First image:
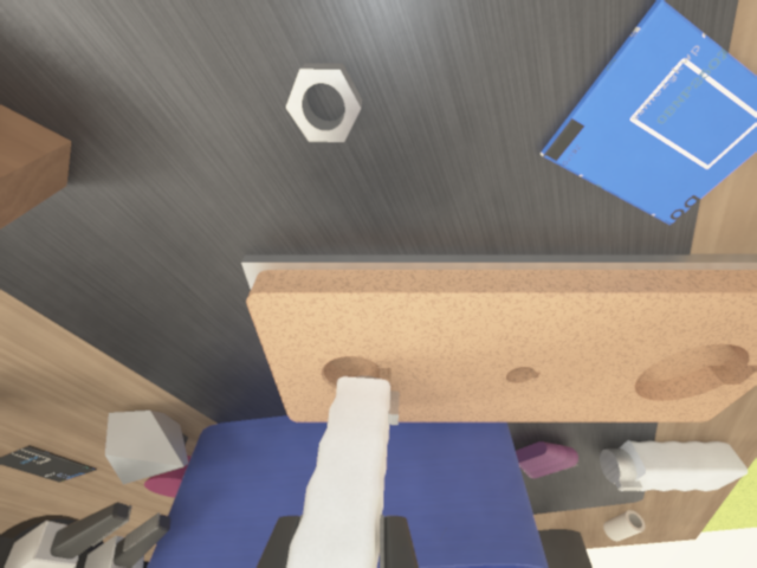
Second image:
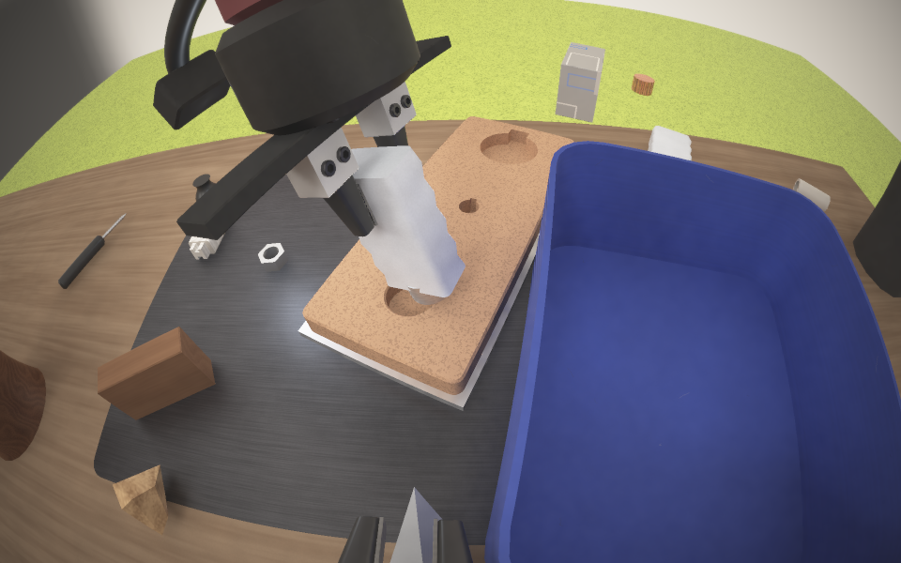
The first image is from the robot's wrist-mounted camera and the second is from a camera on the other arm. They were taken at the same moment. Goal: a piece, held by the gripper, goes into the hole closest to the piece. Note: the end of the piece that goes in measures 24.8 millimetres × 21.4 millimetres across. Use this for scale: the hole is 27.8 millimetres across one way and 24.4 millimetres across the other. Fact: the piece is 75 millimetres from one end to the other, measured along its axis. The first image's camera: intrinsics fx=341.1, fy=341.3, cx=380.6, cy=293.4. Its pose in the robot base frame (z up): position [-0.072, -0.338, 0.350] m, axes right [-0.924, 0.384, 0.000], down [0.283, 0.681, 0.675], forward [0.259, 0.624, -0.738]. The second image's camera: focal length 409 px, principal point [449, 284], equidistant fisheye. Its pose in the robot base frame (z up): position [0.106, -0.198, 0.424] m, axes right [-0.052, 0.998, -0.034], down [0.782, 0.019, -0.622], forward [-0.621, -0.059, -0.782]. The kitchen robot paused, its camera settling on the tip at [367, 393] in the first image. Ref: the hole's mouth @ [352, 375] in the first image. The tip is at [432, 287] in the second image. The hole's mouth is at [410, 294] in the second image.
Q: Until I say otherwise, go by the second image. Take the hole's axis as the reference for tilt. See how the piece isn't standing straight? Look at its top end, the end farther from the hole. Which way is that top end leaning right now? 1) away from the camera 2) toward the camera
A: 1

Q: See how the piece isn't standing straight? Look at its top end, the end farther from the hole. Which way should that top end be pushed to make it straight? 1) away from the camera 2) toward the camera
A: 2

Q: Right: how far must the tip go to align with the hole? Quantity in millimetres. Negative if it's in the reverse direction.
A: -11

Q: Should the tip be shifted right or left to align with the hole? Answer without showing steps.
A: left

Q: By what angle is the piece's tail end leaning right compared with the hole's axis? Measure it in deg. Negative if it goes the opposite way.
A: -15.0

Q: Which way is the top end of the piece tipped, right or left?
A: It's tipped left.
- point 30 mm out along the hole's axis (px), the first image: [347, 446]
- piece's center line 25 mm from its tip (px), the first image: [358, 442]
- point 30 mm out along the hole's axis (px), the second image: [402, 252]
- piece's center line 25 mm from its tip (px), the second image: [413, 253]
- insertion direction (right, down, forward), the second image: [0.03, 0.62, 0.78]
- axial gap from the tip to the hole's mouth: 3 mm
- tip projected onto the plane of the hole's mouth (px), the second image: [432, 291]
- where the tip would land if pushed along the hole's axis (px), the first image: [367, 387]

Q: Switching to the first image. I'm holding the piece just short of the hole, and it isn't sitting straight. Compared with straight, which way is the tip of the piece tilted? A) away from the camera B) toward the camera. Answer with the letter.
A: A

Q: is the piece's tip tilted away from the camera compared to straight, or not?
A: yes

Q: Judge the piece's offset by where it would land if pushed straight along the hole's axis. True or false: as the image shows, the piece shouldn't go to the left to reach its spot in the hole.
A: False

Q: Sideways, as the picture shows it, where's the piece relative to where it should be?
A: Too far right

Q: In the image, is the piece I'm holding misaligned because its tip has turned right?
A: Yes
